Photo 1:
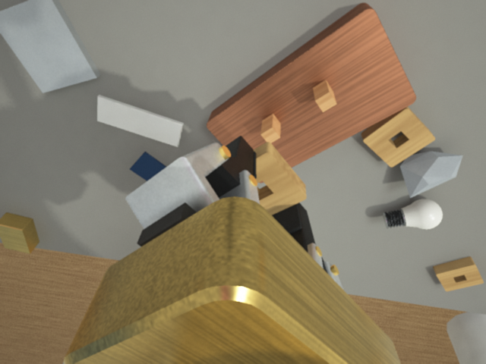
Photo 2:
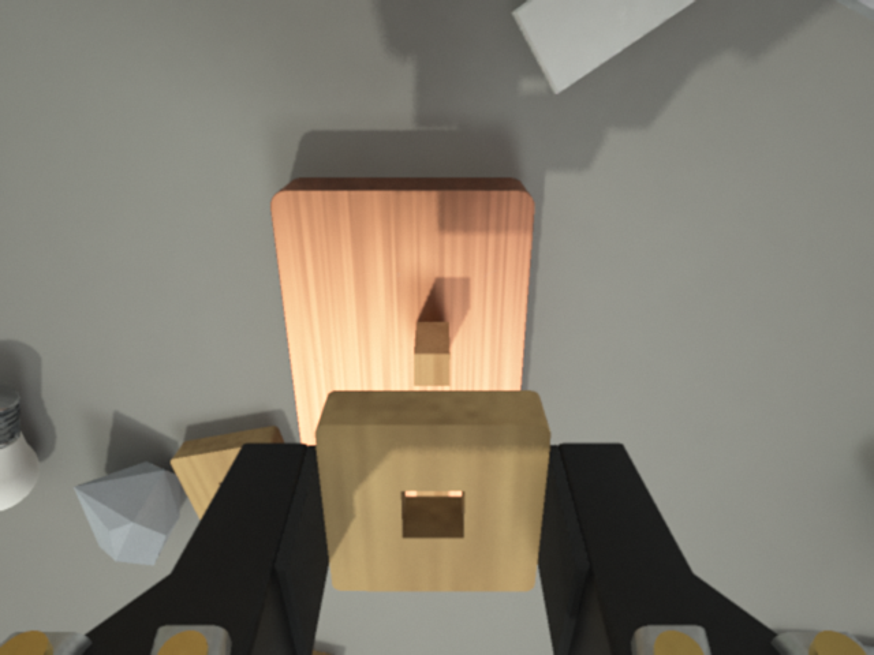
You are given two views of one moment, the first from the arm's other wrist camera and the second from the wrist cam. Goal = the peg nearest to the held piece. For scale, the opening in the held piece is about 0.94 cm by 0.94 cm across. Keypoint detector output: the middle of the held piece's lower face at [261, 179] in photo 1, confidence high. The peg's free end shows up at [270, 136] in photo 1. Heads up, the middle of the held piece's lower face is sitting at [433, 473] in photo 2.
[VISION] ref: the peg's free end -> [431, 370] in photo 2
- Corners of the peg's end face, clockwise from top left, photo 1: [260, 134], [272, 127], [280, 137], [268, 144]
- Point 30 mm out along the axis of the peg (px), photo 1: [268, 165]
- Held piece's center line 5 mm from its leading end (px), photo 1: [260, 185]
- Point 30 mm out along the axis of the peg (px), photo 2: [430, 452]
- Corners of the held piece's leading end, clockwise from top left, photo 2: [326, 389], [540, 389], [526, 546], [341, 546]
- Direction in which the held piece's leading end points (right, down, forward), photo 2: [0.00, -0.43, 0.90]
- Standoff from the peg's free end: 39.8 mm
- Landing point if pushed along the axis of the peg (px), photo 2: [434, 357]
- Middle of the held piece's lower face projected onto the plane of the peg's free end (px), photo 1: [265, 138]

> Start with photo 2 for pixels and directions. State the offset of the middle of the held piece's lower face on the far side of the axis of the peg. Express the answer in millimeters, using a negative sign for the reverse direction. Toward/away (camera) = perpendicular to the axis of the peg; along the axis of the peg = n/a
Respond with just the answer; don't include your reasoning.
-3.3

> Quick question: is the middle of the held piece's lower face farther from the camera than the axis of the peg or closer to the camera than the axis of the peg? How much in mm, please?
Closer, 3.3 mm

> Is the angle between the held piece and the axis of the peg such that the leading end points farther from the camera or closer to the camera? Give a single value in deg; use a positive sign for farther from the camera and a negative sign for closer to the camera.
0

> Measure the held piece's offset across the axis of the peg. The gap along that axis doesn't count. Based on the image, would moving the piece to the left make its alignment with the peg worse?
No

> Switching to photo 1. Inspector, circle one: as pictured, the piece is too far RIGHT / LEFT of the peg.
Left

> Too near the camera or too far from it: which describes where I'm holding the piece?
Too far from it.
